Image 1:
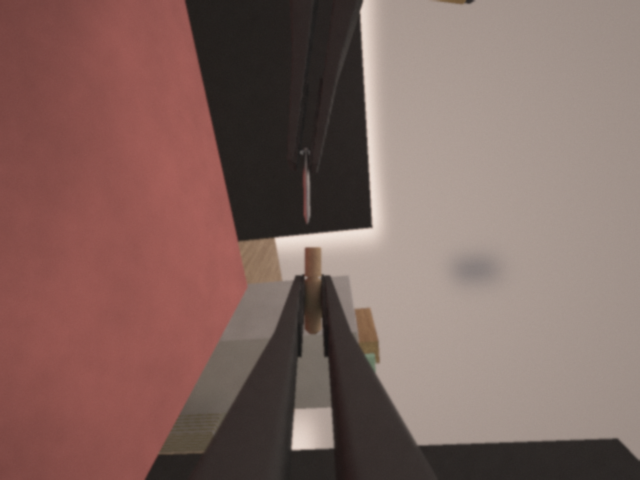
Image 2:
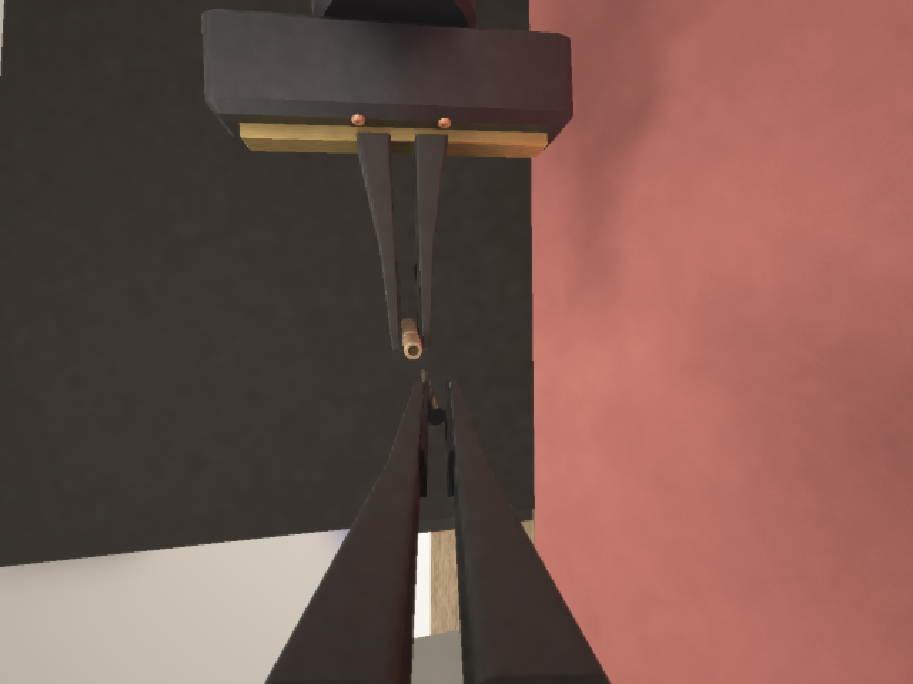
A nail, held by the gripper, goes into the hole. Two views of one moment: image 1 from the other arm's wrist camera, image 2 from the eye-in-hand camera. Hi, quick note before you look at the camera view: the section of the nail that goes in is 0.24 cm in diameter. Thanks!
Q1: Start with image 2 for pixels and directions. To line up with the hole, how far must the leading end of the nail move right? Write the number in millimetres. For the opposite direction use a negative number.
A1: -1.7

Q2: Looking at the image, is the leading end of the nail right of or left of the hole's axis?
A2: Right

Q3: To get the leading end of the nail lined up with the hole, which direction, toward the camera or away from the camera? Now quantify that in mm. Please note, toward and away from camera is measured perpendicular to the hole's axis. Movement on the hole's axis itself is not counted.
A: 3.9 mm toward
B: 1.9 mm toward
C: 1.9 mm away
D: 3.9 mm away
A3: A

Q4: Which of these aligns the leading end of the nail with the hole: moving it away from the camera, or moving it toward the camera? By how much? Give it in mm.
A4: Toward, 3.9 mm

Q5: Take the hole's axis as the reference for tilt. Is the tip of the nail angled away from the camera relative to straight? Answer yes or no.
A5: no

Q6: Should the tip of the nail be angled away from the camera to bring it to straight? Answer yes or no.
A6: yes
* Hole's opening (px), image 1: (312, 247)
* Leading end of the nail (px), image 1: (307, 223)
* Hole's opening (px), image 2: (413, 350)
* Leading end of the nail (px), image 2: (422, 369)
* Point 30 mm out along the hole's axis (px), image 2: (421, 384)
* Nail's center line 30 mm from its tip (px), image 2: (435, 412)
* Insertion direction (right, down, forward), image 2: [-0.16, -0.32, 0.93]
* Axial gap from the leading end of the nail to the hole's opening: 10.0 mm
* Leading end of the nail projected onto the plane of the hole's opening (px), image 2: (420, 359)
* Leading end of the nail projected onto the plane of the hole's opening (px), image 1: (307, 247)
